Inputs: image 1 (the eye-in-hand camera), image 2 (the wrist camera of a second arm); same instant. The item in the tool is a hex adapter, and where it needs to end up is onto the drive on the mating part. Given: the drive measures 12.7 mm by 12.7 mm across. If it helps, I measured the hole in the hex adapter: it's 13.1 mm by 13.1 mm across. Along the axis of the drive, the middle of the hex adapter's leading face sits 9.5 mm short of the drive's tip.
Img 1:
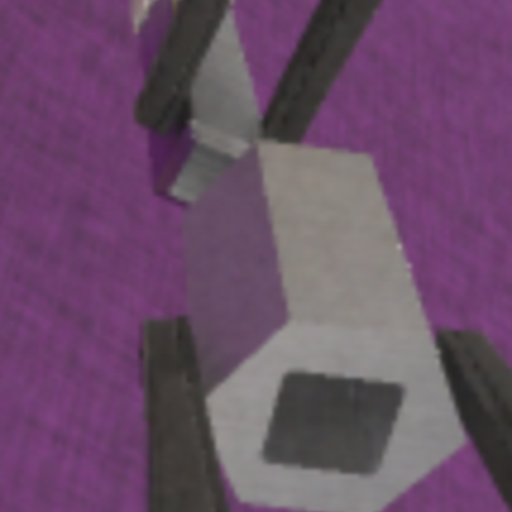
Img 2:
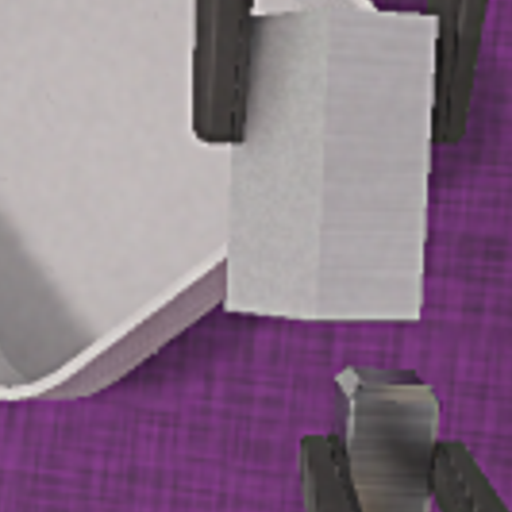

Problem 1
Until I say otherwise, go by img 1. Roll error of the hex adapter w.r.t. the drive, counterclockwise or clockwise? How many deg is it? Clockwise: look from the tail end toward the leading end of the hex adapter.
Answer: counterclockwise, 17°
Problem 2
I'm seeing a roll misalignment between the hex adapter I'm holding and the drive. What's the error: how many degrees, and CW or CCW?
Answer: 17° CCW
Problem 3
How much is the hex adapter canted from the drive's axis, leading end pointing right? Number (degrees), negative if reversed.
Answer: 2
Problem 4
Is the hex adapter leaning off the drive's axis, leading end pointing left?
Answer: no
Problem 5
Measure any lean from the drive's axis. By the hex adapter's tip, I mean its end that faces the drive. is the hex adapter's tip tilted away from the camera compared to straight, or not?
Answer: no
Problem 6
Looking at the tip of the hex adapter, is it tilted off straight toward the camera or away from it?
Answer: Toward
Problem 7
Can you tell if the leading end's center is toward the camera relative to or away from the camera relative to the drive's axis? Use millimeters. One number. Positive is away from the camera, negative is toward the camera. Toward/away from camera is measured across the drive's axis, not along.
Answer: 4.8
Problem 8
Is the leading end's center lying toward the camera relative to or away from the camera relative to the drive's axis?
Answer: away
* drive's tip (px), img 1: [212, 179]
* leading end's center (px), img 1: [290, 229]
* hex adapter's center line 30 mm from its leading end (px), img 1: [321, 374]
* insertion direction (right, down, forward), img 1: [0.03, -0.45, 0.89]
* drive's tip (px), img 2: [387, 376]
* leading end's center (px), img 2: [325, 310]
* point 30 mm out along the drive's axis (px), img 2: [406, 163]
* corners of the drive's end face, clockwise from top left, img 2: [344, 366], [415, 369], [433, 387], [357, 384]
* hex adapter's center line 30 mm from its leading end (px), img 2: [335, 89]
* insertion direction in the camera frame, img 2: [-0.04, 0.98, 0.19]
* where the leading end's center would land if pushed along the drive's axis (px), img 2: [319, 376]
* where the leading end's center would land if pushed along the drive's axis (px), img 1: [281, 196]
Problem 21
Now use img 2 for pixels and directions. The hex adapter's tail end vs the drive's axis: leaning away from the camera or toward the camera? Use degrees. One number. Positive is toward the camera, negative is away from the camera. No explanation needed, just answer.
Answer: -4
